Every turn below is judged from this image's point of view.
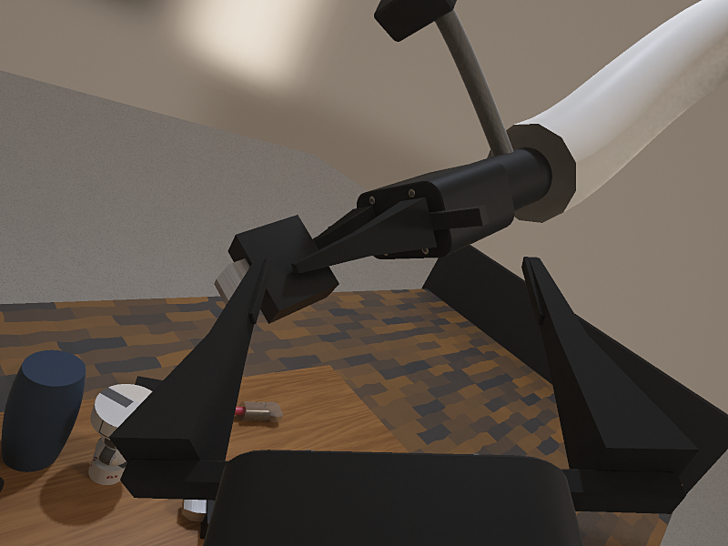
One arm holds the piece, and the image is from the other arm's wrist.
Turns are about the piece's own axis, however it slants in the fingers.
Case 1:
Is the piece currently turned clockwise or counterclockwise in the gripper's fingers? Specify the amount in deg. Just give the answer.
counterclockwise, 28 degrees
